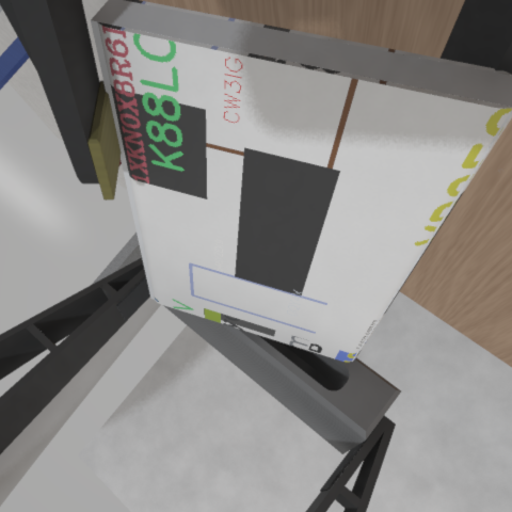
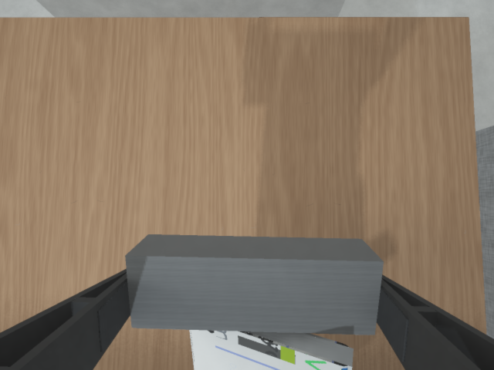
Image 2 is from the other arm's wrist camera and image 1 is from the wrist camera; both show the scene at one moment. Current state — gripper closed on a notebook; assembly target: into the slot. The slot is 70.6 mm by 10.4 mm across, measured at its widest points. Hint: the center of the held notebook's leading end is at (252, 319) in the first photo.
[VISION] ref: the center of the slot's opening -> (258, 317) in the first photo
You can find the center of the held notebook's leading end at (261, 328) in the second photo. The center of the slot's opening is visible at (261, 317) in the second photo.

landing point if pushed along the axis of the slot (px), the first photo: (252, 322)
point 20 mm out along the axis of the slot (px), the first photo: (263, 289)
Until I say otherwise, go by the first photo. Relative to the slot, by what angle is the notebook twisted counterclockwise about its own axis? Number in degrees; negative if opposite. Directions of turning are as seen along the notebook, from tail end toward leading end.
22
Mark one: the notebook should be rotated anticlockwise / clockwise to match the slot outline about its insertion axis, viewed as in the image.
clockwise
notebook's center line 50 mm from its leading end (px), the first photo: (268, 218)
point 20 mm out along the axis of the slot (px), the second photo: (260, 358)
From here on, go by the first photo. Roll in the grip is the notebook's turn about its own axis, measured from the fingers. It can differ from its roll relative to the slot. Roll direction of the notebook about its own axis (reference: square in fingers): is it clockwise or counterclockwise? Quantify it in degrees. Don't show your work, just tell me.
clockwise, 20 degrees
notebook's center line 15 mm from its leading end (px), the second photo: (262, 357)
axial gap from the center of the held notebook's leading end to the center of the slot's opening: 2.6 mm
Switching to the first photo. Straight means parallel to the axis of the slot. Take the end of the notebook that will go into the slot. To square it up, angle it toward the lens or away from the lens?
Away from the lens
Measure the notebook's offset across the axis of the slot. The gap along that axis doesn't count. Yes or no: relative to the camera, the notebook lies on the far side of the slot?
No
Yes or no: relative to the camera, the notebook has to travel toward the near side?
No
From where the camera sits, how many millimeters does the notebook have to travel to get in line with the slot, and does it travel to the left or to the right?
1.6 mm, to the right
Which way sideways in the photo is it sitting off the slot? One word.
left
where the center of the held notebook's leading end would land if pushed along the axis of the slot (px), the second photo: (261, 322)
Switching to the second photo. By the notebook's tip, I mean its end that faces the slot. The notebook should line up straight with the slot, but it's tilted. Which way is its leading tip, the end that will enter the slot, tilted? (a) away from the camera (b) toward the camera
b
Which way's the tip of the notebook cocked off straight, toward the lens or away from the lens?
Toward
